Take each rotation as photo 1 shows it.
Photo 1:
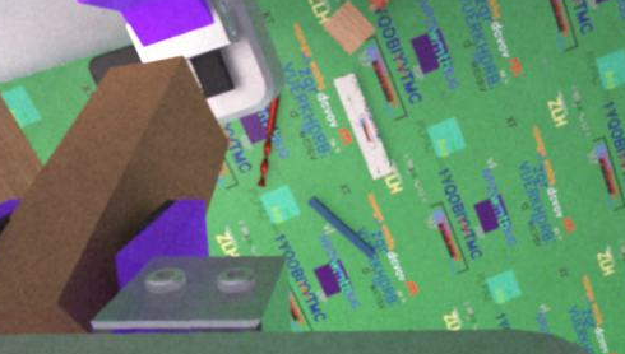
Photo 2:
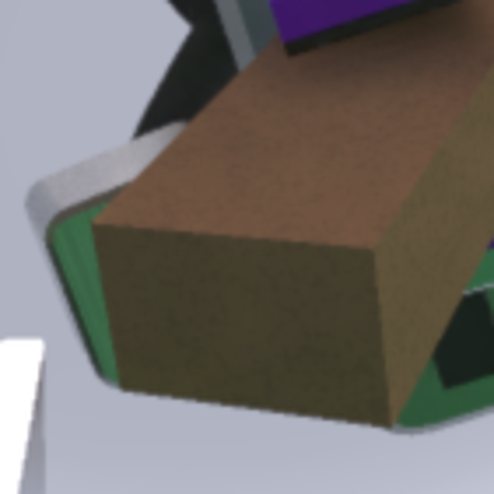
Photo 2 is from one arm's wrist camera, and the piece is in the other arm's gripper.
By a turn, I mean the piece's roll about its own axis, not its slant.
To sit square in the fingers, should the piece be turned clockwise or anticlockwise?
clockwise
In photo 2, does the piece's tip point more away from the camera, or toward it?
toward
